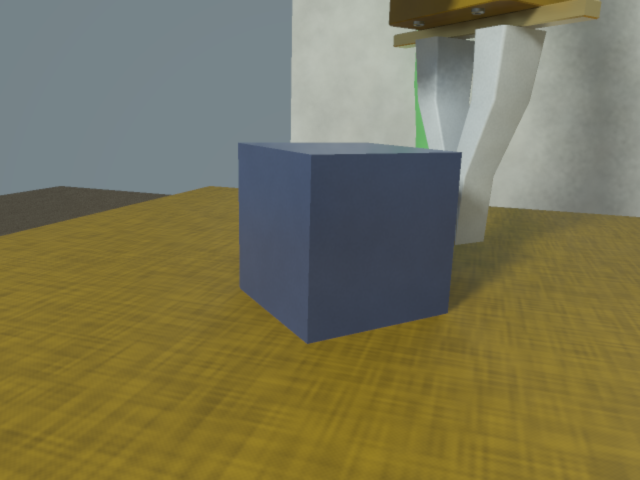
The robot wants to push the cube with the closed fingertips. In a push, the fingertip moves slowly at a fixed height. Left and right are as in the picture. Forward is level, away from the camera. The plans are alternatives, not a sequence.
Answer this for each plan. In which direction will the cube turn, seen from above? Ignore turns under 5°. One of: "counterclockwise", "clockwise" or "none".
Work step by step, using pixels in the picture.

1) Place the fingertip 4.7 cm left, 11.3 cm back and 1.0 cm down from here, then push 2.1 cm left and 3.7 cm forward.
Center of mass: [340, 226]
Path: [384, 376] to [306, 319]
Looking along the push, its line passes 2.5 cm left of the center of mass.
Pushing on the left turns it clockwise.
Answer: clockwise

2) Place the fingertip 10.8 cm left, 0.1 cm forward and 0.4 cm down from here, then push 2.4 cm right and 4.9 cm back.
Center of mass: [340, 226]
Path: [225, 241] to [266, 273]
Looking along the push, its line passes 2.6 cm right of the center of mass.
Pushing on the right turns it counterclockwise.
Answer: counterclockwise

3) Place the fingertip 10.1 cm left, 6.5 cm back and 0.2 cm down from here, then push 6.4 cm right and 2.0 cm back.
Center of mass: [340, 226]
Path: [209, 282] to [407, 308]
Looking along the push, its line passes 3.2 cm right of the center of mass.
Pushing on the right turns it counterclockwise.
Answer: counterclockwise
